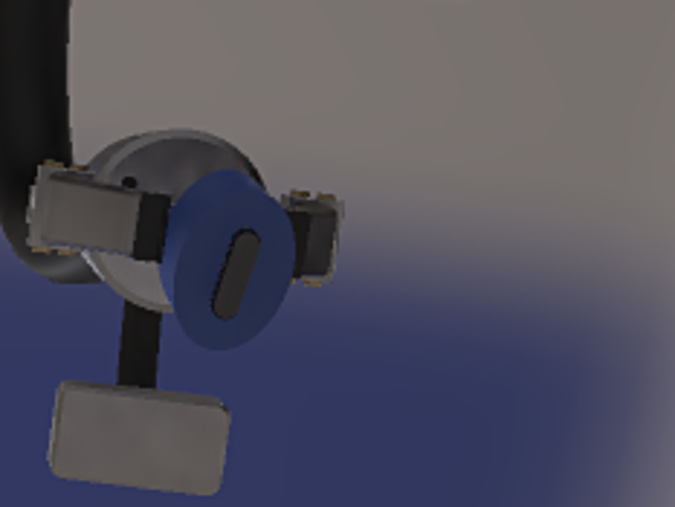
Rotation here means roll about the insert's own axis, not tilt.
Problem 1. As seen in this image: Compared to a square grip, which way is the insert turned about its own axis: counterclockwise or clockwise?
Clockwise

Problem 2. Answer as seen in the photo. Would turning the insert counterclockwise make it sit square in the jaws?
Yes

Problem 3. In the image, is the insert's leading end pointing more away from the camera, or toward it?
Toward
